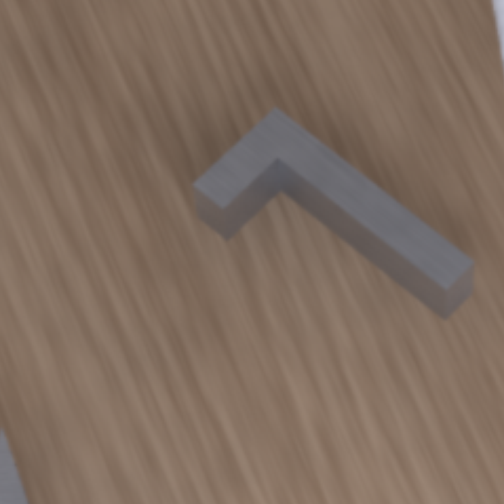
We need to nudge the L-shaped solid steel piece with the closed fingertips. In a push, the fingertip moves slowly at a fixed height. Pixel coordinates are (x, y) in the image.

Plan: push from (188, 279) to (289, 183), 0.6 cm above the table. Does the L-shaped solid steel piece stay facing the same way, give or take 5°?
No.
